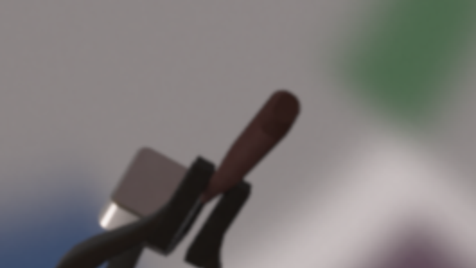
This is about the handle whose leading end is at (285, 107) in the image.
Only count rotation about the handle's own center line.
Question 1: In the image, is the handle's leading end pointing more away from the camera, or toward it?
Toward

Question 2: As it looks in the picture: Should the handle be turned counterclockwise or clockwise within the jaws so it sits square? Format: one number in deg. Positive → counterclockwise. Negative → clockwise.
4.4

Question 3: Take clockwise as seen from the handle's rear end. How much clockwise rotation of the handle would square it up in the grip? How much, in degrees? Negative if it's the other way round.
4.4
